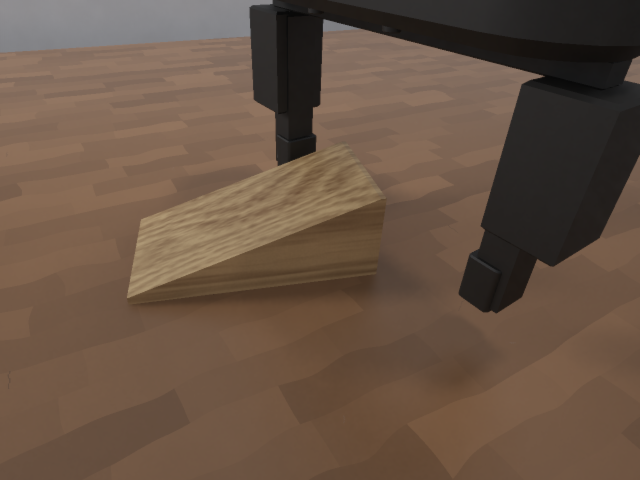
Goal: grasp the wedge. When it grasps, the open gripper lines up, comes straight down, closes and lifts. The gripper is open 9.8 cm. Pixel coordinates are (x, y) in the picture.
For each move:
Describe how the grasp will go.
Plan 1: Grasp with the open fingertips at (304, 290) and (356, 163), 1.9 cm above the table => It's held firmly, and lifts cleanly.
